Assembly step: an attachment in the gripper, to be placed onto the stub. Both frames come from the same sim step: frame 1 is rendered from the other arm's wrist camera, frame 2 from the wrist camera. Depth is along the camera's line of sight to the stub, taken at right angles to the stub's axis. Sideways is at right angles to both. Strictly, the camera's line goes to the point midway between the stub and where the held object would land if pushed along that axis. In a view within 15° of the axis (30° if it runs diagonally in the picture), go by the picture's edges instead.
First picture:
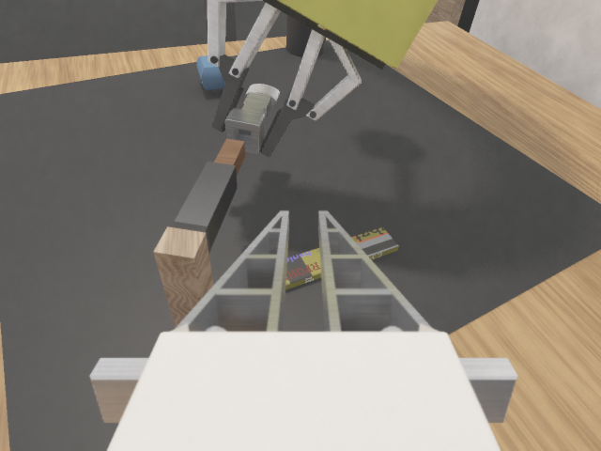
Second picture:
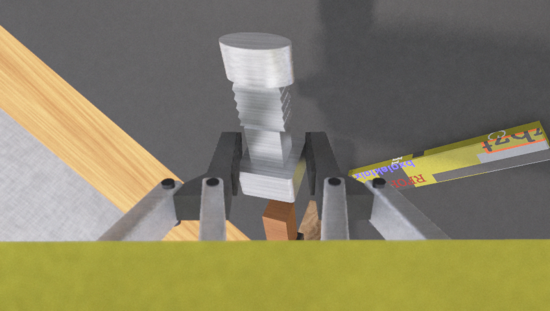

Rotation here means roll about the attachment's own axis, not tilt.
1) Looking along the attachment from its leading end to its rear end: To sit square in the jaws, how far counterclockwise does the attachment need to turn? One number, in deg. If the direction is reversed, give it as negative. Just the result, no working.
-17.2
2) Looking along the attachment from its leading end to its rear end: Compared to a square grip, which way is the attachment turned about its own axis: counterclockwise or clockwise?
counterclockwise
